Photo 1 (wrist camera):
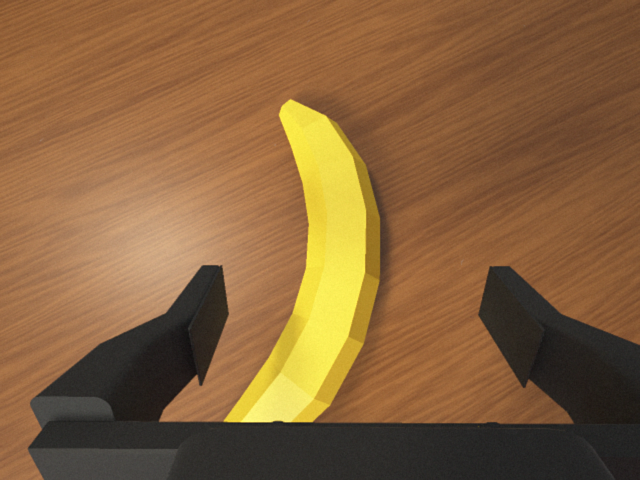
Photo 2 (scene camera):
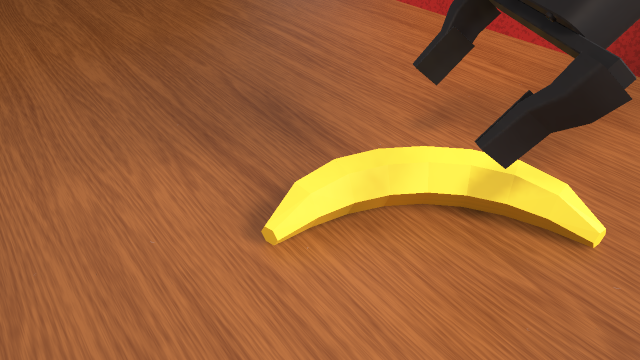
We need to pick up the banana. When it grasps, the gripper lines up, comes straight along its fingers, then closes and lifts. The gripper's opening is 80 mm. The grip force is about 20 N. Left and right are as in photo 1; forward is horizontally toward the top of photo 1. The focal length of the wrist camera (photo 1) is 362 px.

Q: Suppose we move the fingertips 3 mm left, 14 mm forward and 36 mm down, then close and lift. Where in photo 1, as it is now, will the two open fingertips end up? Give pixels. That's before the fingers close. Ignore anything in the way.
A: (243, 266) and (435, 266)

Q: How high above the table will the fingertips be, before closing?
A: 15 mm

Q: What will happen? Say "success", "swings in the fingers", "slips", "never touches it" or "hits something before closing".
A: success

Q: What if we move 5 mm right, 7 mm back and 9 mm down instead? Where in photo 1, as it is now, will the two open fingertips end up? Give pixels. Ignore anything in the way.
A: (247, 313) and (490, 314)

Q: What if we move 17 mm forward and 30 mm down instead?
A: (247, 257) and (446, 257)

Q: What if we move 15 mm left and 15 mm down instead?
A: (195, 294) and (423, 295)

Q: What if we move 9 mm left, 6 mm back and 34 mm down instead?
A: (223, 315) and (424, 315)

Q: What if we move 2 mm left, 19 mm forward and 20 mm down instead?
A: (238, 245) and (451, 245)

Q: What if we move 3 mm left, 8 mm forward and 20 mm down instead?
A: (233, 275) and (450, 275)

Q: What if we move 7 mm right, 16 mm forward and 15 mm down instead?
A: (258, 250) and (480, 250)
